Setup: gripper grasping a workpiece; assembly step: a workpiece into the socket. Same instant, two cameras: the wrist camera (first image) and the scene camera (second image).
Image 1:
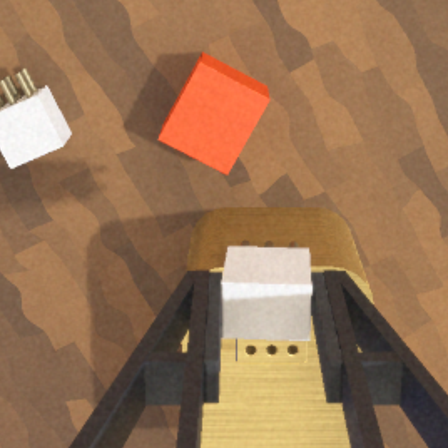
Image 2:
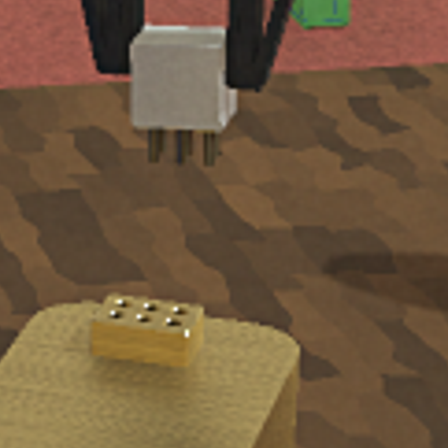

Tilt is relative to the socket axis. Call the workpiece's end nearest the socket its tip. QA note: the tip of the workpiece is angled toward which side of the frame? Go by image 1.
Right

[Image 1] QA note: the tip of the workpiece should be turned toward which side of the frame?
Left

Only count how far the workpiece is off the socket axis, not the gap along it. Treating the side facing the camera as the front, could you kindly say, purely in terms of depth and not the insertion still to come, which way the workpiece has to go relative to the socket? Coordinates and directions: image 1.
Toward the back
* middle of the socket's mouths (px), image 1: (271, 341)
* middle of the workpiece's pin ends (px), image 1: (269, 256)
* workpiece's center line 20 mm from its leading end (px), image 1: (266, 304)
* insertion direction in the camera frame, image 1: [0.00, -0.22, 0.98]
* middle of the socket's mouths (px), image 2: (148, 312)
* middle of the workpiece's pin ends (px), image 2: (185, 157)
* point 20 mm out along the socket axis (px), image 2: (152, 204)
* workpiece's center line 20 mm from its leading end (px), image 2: (182, 51)
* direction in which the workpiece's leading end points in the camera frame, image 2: [0.04, 0.96, 0.28]
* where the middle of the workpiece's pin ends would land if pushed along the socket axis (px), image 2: (181, 248)
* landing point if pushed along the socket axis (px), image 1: (266, 222)
